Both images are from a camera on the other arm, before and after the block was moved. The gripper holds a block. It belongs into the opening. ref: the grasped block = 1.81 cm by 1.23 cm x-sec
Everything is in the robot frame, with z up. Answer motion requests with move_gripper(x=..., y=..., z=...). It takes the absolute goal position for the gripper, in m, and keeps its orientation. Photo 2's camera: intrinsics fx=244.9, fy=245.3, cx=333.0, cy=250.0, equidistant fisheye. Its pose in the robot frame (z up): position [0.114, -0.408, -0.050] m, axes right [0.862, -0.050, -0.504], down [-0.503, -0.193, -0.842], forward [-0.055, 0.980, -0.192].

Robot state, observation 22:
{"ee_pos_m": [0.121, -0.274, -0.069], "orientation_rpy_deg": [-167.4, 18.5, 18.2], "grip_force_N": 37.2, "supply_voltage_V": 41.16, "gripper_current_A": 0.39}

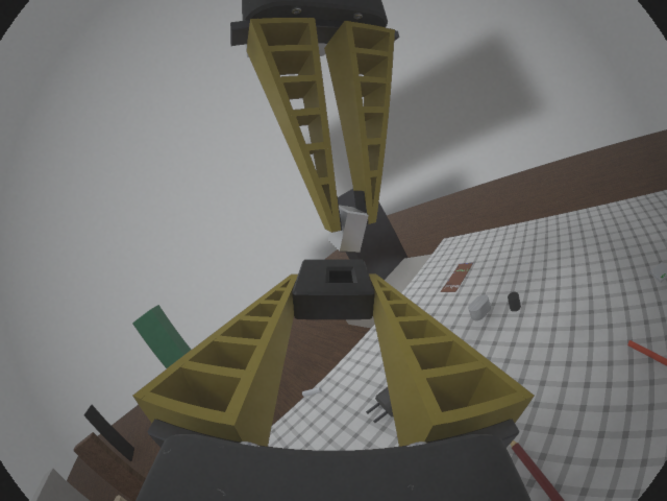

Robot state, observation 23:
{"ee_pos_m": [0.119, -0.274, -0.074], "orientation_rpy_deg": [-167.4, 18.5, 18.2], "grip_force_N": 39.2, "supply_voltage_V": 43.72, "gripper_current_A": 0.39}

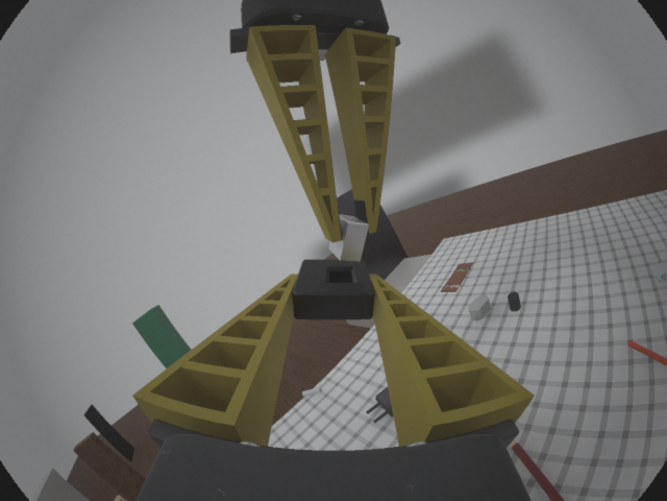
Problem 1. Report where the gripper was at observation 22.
[0.121, -0.274, -0.069]
